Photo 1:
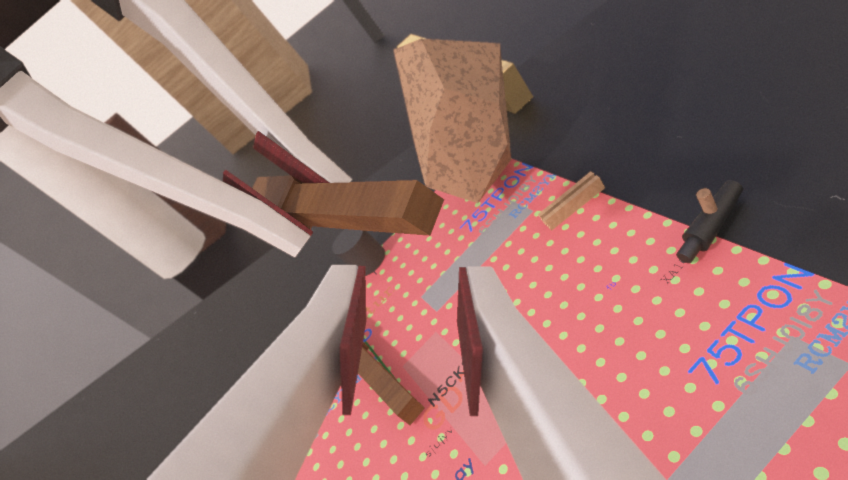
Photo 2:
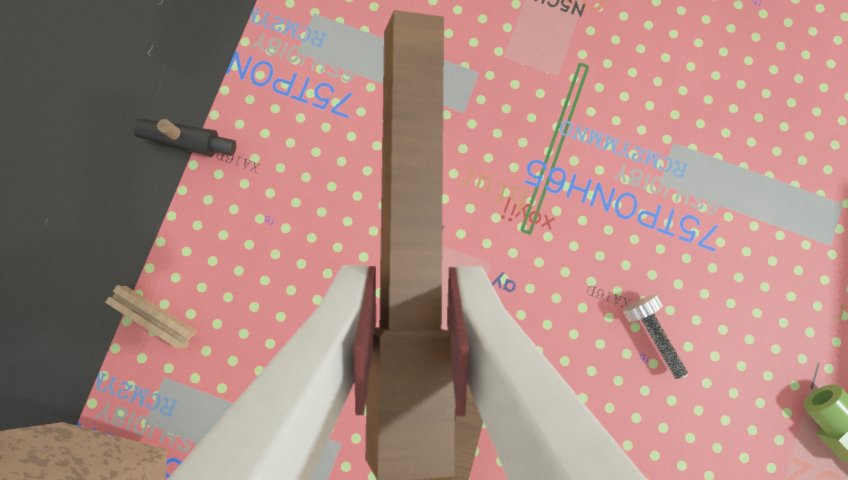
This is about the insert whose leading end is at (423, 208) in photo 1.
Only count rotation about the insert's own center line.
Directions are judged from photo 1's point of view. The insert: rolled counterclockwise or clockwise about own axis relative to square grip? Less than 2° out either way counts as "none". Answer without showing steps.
Counterclockwise

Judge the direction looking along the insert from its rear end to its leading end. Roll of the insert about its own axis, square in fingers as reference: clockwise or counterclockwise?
Clockwise
